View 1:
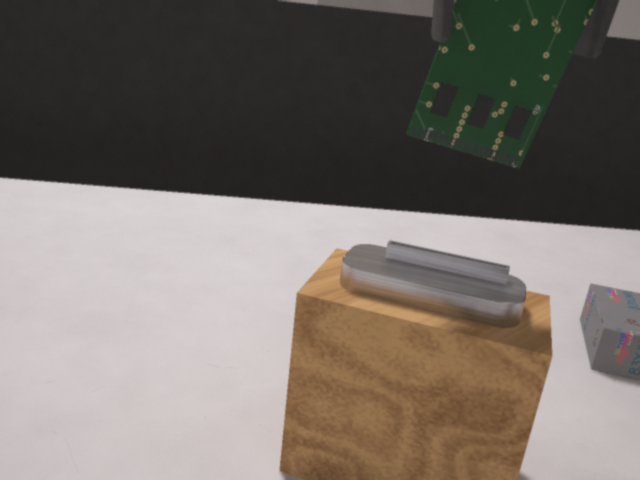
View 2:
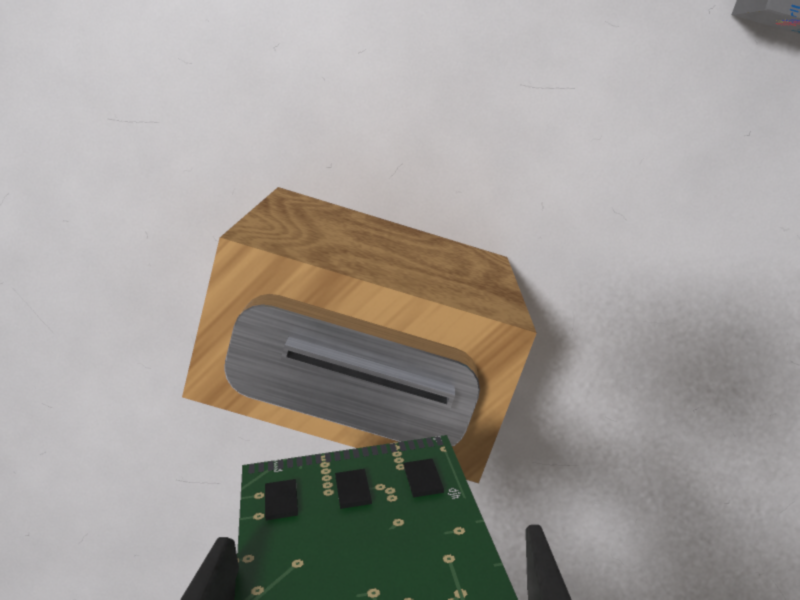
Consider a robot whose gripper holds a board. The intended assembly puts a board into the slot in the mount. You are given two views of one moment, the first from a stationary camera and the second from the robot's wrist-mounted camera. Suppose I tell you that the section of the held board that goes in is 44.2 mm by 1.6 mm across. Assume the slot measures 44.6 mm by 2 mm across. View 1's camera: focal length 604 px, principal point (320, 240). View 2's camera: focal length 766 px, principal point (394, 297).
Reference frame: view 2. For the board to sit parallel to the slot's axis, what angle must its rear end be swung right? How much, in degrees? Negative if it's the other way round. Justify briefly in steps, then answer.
Leading end at (346, 452)
30 mm back along its center line: (362, 540)
If it were straight, that would be at (329, 535)
The difference has a component of 33.8 px right
At about 5.61 px/mm, that's 33.8 / 5.61 = 6.0 mm
Its rear end leans asin(6.0 / 30) = 12° that way, so its leading end points left
=> -12

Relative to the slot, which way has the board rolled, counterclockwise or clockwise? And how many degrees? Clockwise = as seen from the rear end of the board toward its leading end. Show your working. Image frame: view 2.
Across its leading end, its midline runs from (244, 467) to (445, 437)
Matched to the slot, that would run from (246, 434) to (440, 469)
So it's rolled about 21° counterclockwise
=> 21° counterclockwise

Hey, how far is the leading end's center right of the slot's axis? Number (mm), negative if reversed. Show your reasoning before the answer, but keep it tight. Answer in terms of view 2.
Leading end at (346, 452), slot at (368, 377)
Gap along the axis ≈ 40.6 mm
Pushed straight in, it lands at (362, 376)
Its miss has a component of 5.8 px left
Scale that way ≈ 3.77 px/mm
Offset = 5.8 / 3.77 = 1.5 mm
=> -1.5
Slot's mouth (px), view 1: (447, 254)
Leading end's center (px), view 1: (463, 151)
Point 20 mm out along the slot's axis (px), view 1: (457, 205)
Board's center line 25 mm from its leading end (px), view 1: (491, 84)
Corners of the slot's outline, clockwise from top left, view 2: (288, 350), (449, 397), (447, 404), (286, 357)
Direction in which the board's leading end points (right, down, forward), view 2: [-0.15, -0.34, 0.93]
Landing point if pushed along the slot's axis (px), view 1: (443, 253)
